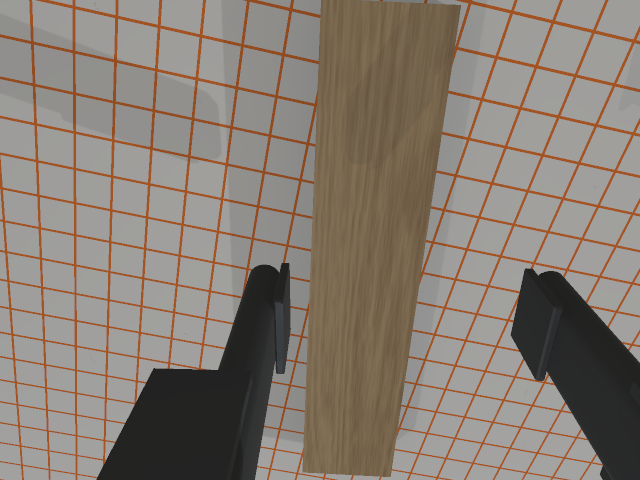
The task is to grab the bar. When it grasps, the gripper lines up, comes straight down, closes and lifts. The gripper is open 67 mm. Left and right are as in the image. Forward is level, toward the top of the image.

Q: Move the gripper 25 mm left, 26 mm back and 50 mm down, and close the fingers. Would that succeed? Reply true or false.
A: false

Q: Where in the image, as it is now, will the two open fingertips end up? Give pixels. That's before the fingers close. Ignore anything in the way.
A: [241, 286] and [403, 290]

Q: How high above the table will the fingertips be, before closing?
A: 6 mm
